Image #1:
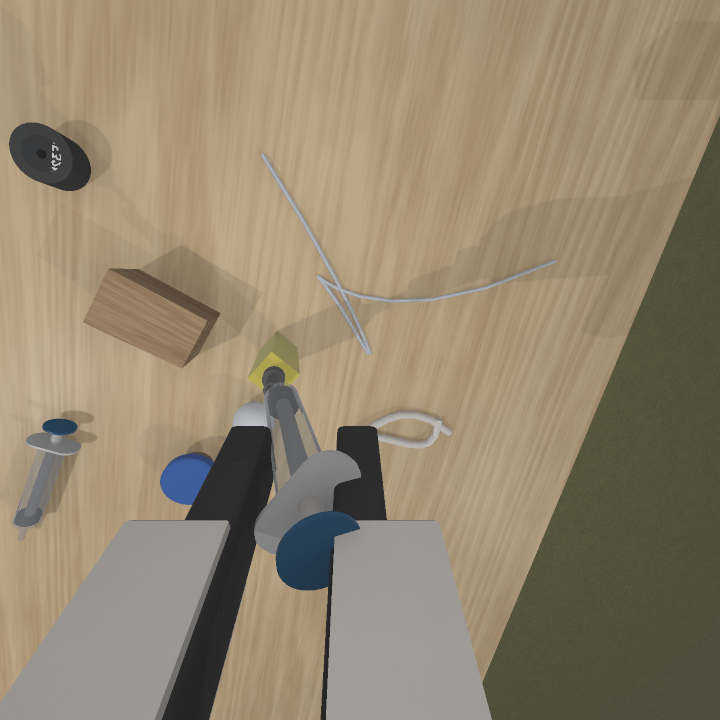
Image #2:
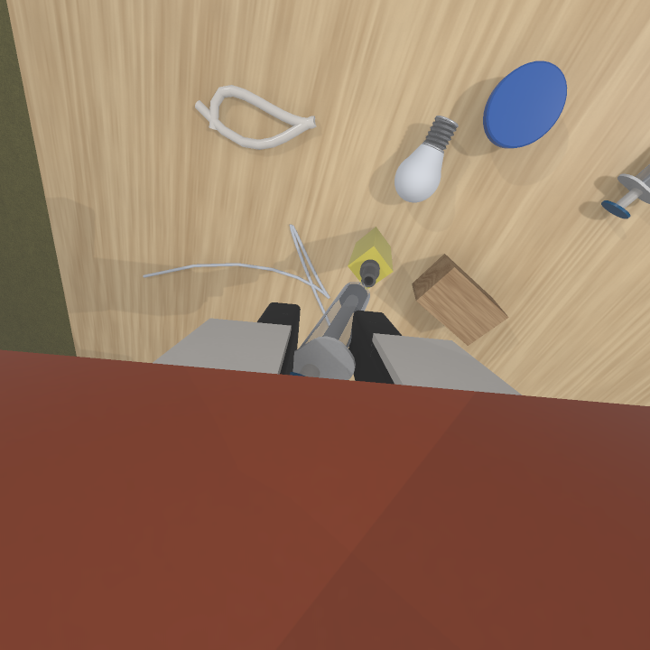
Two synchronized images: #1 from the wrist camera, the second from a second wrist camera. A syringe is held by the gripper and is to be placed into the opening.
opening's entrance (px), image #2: [368, 280]
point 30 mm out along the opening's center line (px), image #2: [366, 301]
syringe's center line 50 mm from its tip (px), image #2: [341, 319]
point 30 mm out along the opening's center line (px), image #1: [267, 415]
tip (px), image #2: [361, 284]
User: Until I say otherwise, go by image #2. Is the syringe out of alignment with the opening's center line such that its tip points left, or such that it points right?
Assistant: right
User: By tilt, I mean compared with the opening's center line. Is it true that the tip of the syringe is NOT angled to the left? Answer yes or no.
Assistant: yes
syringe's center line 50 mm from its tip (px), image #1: [289, 430]
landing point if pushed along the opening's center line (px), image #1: [278, 385]
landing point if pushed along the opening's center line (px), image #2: [361, 284]
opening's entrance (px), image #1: [271, 390]
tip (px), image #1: [278, 385]
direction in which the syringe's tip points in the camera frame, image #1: [-0.30, -0.27, 0.91]
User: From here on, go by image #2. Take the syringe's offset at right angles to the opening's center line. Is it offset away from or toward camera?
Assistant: Away
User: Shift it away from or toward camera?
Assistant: Toward
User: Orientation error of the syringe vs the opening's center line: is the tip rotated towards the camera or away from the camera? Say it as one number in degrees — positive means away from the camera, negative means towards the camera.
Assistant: +0.9
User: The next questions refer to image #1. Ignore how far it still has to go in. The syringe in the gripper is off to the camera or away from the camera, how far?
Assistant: To the camera, 3.5 mm.
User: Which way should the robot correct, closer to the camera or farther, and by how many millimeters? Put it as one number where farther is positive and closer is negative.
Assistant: +3.5 mm
